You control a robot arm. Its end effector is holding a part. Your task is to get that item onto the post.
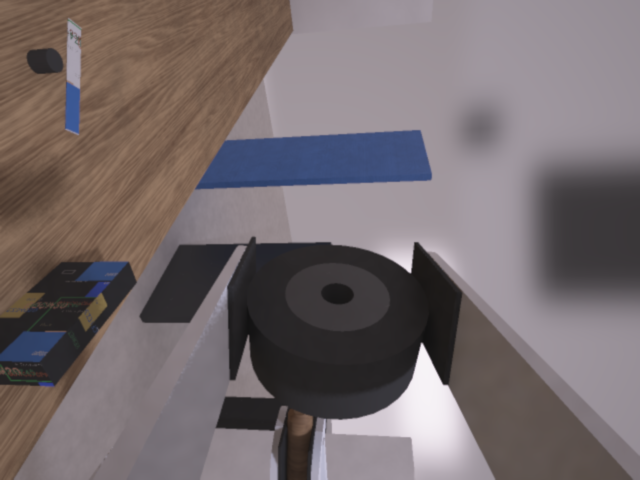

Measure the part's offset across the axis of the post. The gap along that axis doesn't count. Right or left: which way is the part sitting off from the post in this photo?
right
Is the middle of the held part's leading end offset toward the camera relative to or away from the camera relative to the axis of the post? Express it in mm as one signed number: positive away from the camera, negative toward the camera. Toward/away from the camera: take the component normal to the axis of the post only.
-6
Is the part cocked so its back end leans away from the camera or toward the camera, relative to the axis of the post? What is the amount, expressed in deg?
Toward, 9°
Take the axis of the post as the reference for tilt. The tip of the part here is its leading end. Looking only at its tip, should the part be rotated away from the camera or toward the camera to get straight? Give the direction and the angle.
Toward the camera, 9°
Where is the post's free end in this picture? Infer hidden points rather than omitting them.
(300, 410)
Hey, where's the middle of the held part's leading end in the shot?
(332, 347)
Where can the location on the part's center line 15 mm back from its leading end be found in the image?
(336, 306)
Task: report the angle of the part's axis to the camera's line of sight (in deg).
43°
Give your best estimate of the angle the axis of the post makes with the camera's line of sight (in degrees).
44°
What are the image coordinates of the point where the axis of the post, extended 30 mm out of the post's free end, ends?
(303, 333)
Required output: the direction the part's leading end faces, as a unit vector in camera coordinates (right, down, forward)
[-0.04, 0.85, 0.52]
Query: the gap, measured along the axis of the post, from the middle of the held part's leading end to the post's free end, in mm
30 mm
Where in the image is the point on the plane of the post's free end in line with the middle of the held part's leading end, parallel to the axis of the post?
(327, 426)
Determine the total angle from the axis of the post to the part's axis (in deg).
9°
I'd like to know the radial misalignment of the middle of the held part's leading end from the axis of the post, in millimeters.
10 mm
